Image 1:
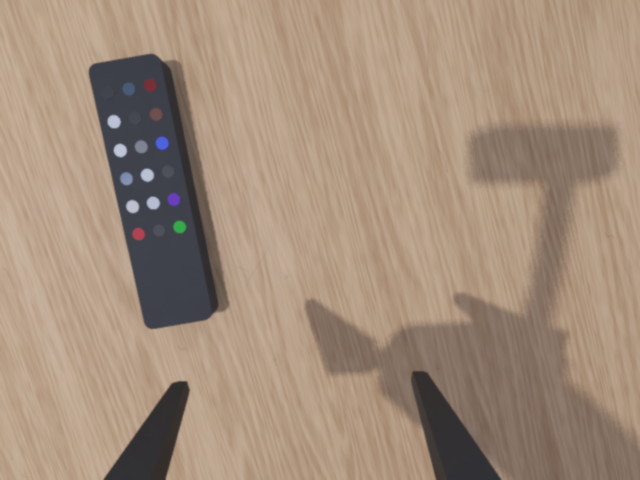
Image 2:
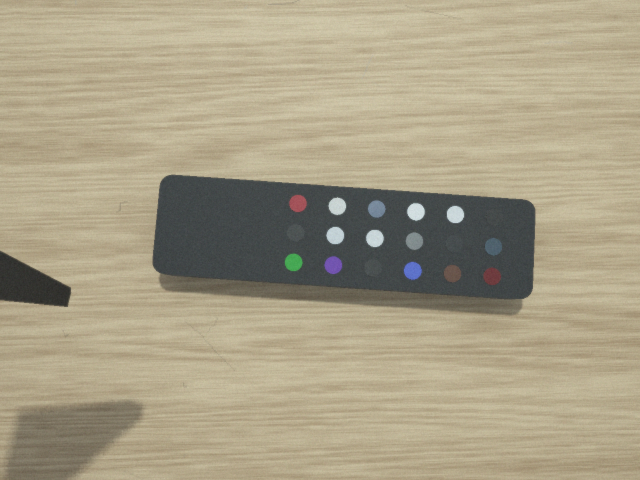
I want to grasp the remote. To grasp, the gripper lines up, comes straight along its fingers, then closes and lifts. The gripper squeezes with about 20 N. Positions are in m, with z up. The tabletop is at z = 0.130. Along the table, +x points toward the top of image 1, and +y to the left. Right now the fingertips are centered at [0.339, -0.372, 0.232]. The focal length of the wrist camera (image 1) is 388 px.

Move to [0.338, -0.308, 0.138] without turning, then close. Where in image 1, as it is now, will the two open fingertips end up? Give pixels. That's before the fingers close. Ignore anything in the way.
[134, 315] and [270, 309]

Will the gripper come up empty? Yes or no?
Yes
